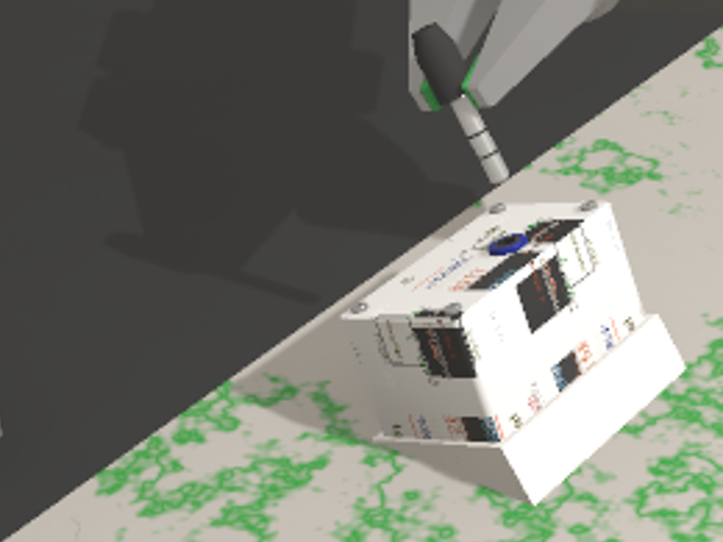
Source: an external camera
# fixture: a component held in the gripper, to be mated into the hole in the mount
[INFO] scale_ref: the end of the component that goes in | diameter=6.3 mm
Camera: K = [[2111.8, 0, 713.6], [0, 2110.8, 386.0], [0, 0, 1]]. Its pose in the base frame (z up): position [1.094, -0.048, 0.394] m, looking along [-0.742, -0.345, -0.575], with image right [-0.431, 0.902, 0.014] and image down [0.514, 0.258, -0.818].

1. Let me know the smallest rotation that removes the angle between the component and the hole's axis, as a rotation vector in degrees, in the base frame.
[-9, -2, -1]
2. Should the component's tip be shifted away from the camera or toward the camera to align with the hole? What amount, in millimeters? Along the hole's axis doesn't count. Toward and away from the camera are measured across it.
Can't tell exactly from this view: somewhere between 16.0 mm toward and 4.0 mm toward. A closer look or another angle would help.
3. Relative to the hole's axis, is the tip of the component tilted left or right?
Right
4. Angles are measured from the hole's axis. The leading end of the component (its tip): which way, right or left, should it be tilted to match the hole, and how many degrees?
Left, 9°
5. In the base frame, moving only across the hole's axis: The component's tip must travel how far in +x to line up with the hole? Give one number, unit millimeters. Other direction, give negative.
9.0
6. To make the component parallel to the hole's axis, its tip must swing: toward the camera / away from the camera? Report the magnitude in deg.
Away, 4°
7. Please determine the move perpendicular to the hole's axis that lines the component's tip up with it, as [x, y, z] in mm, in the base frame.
[9.0, 1.1, 0.7]
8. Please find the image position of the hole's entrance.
(506, 241)
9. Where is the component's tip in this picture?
(501, 180)
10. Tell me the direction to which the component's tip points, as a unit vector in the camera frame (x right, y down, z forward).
[0.41, 0.84, 0.34]
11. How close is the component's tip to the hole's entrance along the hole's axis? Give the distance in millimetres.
16.8 mm
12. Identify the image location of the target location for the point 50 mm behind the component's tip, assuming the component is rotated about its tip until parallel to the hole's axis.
(451, 29)
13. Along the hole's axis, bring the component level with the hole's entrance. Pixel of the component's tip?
(518, 229)
